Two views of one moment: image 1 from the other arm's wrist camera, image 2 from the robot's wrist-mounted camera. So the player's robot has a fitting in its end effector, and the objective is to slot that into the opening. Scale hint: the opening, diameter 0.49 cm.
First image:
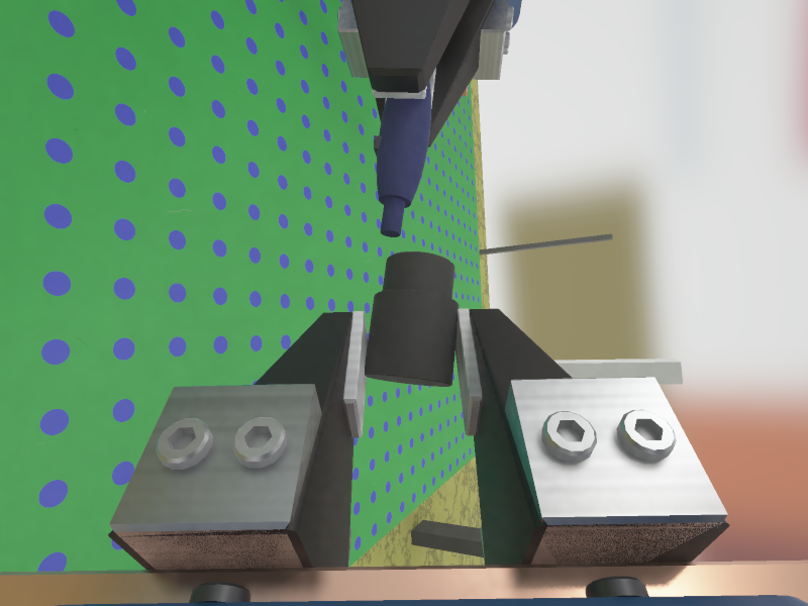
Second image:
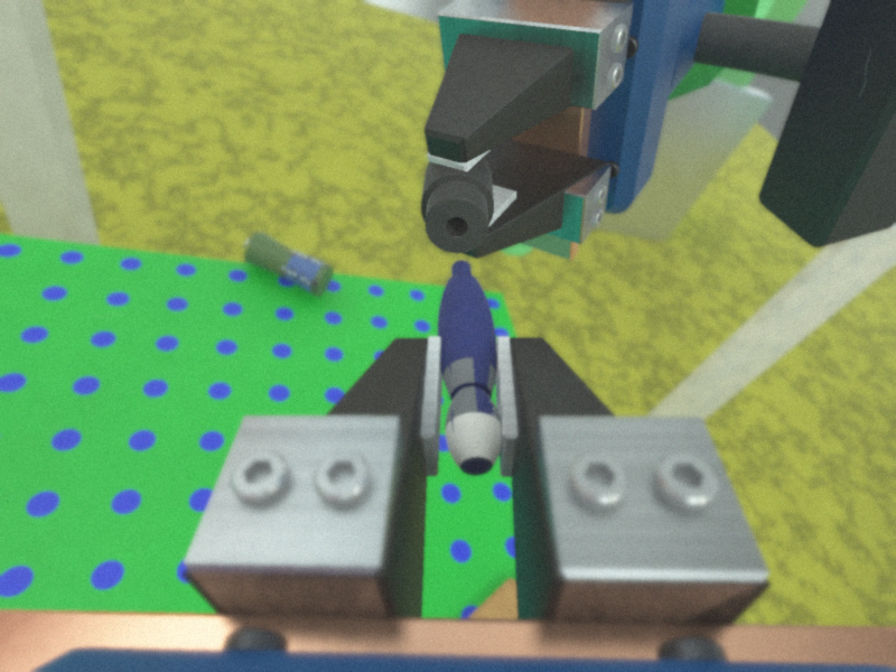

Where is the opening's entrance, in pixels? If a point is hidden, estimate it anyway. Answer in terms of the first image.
[420, 263]

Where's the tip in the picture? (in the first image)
[390, 233]

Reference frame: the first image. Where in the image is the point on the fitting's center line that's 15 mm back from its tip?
[399, 167]

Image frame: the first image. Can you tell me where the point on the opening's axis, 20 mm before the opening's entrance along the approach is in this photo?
[430, 175]

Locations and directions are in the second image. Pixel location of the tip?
[461, 267]

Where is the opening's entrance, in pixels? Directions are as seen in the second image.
[456, 227]

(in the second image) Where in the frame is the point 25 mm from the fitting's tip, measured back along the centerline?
[466, 343]

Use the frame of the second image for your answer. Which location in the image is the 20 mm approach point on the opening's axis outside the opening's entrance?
[455, 281]

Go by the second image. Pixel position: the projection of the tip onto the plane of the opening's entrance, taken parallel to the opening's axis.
[461, 253]

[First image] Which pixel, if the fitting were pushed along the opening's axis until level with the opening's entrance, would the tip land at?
[386, 259]

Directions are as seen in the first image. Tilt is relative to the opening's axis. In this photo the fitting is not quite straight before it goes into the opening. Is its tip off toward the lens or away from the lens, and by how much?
Away from the lens, 3°

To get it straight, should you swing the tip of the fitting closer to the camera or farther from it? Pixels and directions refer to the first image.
closer

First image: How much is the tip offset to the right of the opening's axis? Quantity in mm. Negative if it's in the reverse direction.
-7.0

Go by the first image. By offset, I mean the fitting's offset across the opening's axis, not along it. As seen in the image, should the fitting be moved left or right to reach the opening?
Right
